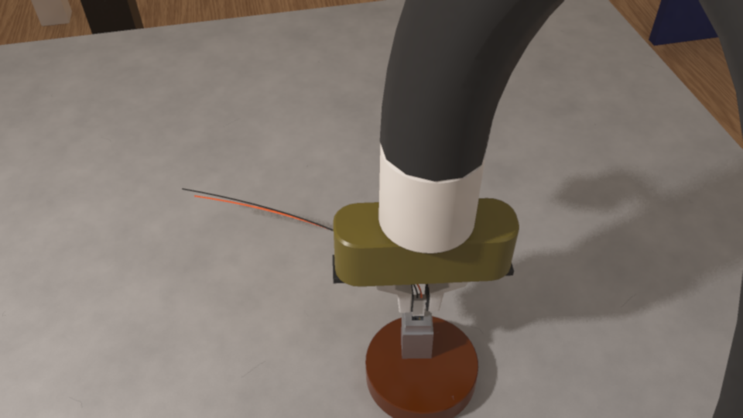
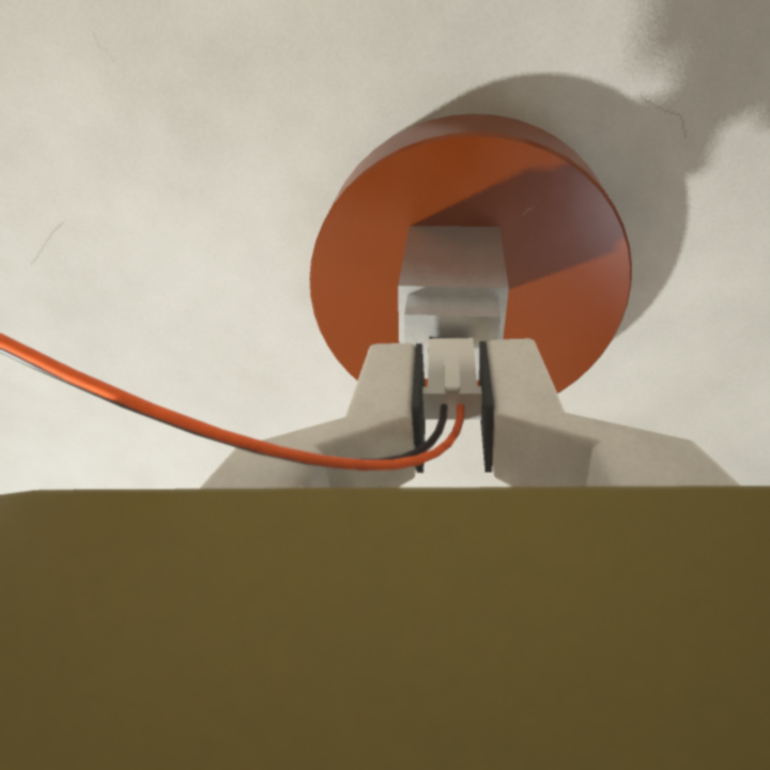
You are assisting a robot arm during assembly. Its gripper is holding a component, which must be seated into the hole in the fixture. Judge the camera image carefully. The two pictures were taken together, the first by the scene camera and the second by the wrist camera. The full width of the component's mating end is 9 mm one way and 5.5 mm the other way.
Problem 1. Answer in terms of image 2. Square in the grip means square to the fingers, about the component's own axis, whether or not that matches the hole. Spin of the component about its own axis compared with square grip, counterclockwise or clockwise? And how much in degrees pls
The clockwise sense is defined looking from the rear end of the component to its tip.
Clockwise, 1°
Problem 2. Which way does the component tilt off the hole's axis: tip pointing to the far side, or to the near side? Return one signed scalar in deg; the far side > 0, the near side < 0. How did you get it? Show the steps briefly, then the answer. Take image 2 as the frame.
Tip at (450, 349)
10 mm back along its center line: (451, 376)
If it were straight, that would be at (450, 377)
The difference has a component of 1.0 px to the near side
At about 4.12 px/mm, that's 1.0 / 4.12 = 0.2 mm
Its rear end leans asin(0.2 / 10) = 1° that way, so its tip points to the far side
=> 1
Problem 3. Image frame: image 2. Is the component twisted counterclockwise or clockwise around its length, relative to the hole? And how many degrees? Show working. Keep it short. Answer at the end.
Across its tip, its midline runs from (429, 349) to (472, 348)
Matched to the hole, that would run from (429, 348) to (472, 349)
So it's rolled about 2° counterclockwise
=> Counterclockwise, 2°
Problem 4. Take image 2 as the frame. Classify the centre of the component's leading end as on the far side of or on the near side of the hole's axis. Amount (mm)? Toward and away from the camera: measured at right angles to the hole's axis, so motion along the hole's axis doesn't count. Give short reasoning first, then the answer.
Image 2: tip at (450, 349), hole at (450, 348)
Image 1: tip at (417, 313), hole at (417, 317)
Let g be the gap along the axis, d the offset away from image 2's camera, and s the offset to the right in image 2
s ≈ 0.1 mm
In image 2 it looks 0.0 mm out along the axis: 0.55 g + 0.83 d = 0.0
In image 1 it looks 3.0 mm out along the axis: 0.57 g - 0.81 d + 0.1 s = 3.0
Solving: g = 2.7 mm, d = -1.8 mm
=> Near side, 1.8 mm
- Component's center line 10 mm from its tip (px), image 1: (418, 305)
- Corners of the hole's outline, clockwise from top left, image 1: (411, 314), (423, 313), (424, 320), (411, 320)
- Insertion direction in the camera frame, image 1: [0.02, 0.70, 0.72]
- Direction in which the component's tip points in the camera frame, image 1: [-0.01, 0.71, 0.70]
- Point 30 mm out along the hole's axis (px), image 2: (448, 445)
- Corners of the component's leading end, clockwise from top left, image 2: (429, 338), (472, 337), (472, 359), (429, 360)
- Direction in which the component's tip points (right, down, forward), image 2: [0.08, -0.59, 0.81]
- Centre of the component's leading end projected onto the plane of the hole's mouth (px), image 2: (450, 342)
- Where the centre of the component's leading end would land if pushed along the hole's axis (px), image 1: (417, 315)
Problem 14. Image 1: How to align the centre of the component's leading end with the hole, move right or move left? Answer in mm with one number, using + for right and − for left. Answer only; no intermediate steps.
0.1
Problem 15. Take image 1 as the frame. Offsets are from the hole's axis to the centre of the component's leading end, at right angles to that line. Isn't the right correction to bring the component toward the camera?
Yes
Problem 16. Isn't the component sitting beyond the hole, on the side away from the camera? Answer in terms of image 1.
Yes
